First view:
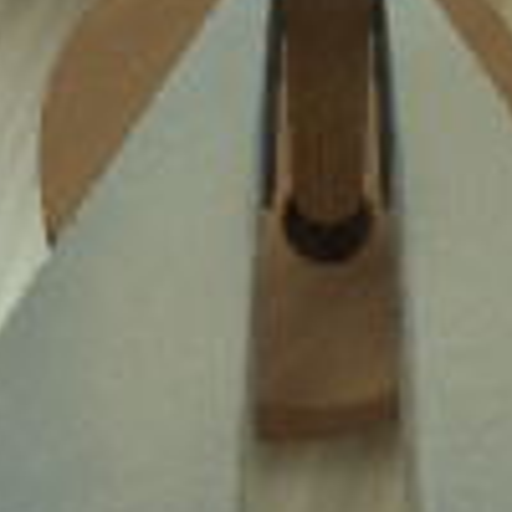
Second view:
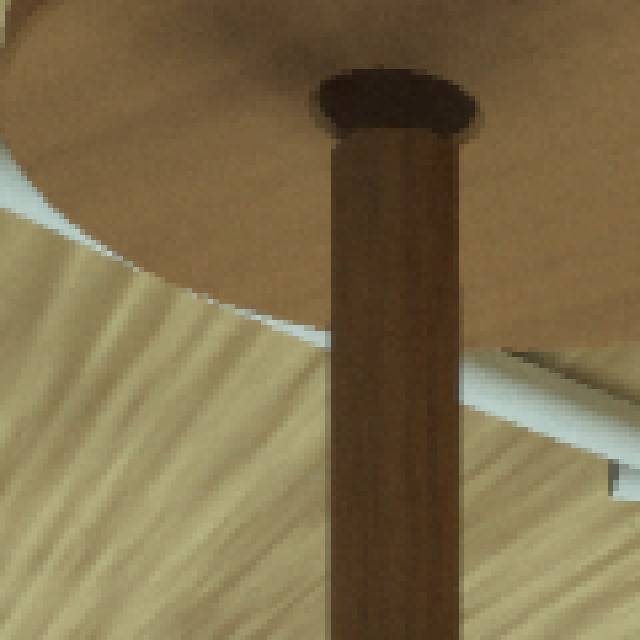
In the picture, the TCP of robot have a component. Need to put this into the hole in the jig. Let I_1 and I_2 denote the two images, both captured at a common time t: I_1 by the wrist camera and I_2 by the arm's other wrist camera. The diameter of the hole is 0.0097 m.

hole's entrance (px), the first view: (326, 219)
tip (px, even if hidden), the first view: (327, 190)
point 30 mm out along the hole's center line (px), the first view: (353, 136)
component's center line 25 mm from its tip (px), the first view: (327, 117)
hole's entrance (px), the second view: (396, 113)
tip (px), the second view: (394, 144)
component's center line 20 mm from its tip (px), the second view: (394, 450)
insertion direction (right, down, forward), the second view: [0.09, -0.97, 0.23]
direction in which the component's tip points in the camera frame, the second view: [0.00, -0.97, 0.23]
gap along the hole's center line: 0 mm
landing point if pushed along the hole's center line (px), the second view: (395, 138)
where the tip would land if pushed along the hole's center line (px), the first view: (327, 191)
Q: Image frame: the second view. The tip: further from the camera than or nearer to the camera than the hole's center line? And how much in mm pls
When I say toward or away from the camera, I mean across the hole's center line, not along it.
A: 3 mm further
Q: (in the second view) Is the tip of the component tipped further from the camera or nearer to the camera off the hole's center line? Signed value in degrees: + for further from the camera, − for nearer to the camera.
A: -0.3
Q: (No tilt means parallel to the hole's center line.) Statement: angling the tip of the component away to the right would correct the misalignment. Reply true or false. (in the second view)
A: true
